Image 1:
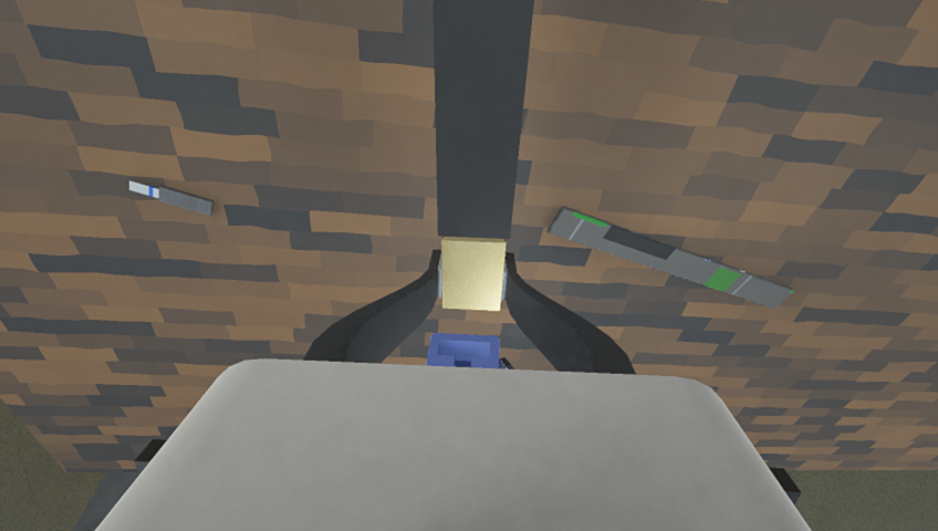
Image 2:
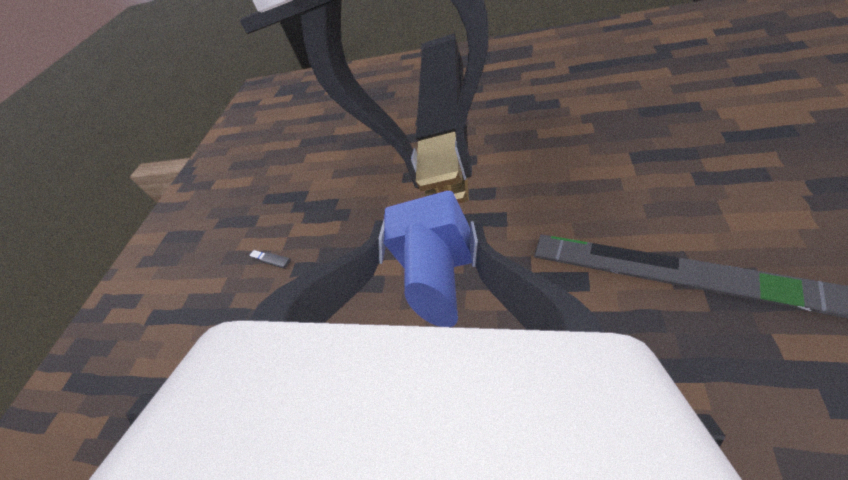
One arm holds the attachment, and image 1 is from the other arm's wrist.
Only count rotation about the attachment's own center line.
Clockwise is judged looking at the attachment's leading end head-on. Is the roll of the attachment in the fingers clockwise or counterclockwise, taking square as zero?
Clockwise

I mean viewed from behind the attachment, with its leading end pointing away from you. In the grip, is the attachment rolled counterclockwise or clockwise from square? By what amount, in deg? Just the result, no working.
Counterclockwise, 21 deg

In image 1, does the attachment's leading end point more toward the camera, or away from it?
Toward
